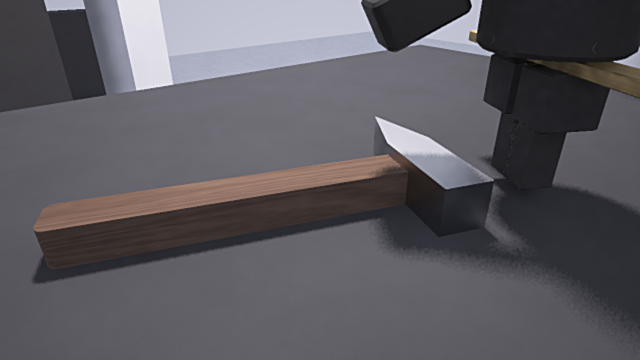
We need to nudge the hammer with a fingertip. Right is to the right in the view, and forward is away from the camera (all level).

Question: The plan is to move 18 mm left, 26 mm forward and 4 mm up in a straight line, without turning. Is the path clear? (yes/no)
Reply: yes
